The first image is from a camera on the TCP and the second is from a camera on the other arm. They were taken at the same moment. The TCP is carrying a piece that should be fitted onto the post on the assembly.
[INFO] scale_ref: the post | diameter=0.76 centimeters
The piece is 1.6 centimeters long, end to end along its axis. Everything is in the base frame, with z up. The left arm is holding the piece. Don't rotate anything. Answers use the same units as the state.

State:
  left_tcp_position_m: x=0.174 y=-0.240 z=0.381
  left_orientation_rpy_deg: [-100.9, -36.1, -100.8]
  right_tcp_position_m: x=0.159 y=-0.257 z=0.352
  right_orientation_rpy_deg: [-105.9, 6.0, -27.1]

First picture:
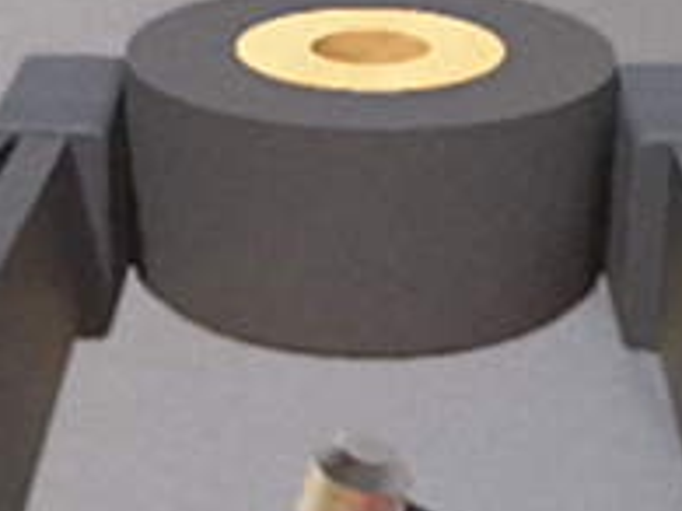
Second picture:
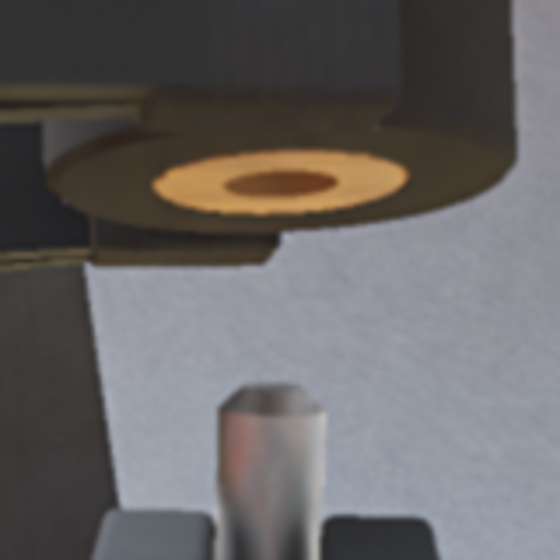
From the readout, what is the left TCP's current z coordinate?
0.381
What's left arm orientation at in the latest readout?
[-100.9, -36.1, -100.8]
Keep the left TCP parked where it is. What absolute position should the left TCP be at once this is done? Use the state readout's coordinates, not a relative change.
x=0.174 y=-0.240 z=0.381
